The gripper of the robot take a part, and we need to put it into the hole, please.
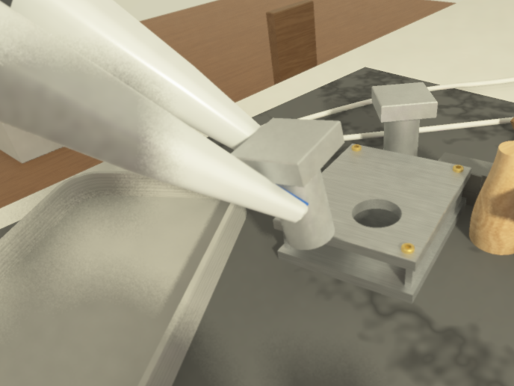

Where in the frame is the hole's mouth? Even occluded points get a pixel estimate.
[376, 212]
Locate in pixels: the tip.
[310, 233]
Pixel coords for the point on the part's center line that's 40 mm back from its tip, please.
[287, 150]
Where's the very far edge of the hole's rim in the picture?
[374, 199]
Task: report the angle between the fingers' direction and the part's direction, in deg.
42 degrees
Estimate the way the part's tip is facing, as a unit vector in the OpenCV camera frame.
[0.20, 0.77, 0.61]
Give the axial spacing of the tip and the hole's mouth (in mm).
3 mm
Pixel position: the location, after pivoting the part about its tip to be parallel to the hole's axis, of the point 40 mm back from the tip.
[303, 148]
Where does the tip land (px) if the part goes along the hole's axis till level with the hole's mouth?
[311, 239]
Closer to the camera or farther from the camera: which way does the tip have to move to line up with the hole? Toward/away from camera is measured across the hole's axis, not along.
Farther
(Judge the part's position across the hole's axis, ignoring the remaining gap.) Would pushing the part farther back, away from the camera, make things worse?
No
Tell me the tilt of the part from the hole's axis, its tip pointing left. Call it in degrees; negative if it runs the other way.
-9
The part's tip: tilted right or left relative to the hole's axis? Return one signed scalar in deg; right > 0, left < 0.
9
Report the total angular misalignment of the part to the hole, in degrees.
9 degrees
